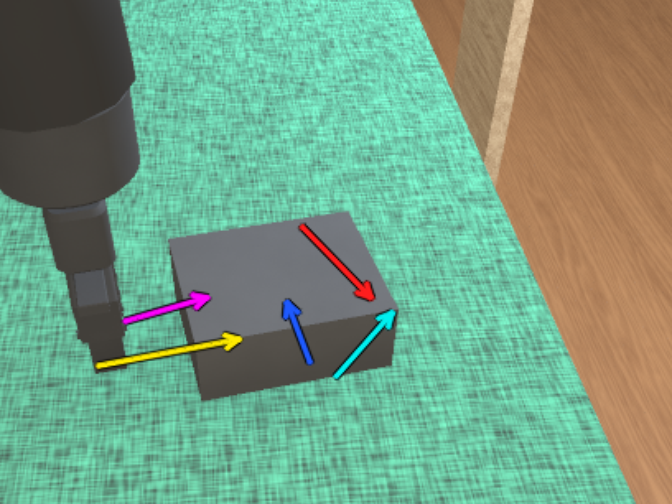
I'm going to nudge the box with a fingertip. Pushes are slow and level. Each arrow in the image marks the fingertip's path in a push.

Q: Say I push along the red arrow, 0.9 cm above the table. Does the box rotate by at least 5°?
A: Yes
